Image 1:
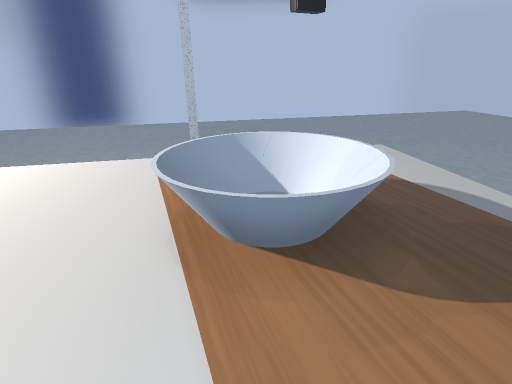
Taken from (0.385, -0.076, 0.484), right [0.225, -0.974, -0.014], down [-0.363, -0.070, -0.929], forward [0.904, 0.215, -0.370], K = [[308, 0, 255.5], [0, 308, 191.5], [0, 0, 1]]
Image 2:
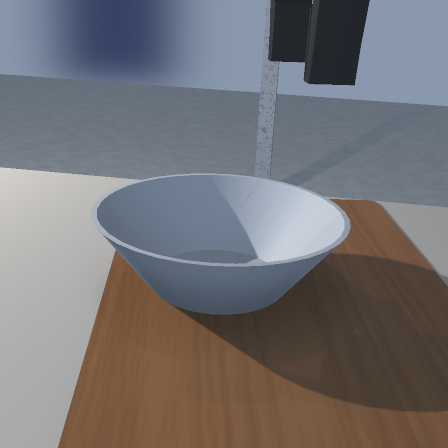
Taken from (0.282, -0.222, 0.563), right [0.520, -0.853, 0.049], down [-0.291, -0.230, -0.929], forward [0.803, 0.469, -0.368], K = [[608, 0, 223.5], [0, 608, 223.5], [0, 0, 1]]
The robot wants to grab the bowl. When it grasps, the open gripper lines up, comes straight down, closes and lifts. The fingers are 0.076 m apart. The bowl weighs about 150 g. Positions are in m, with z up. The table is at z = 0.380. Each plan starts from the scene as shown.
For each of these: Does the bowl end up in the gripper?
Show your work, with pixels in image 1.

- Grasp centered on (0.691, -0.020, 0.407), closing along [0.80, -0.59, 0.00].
Open fingertips: (241, 155) and (296, 143)
Their height above the table: 0.027 m
Way in: a finger hits the bowl at (240, 133).
Answer: No

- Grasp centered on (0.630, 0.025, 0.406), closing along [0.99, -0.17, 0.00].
Open fingertips: (183, 177) and (228, 154)
Their height above the table: 0.026 m
Way in: a finger hits the bowl at (171, 148).
Answer: No
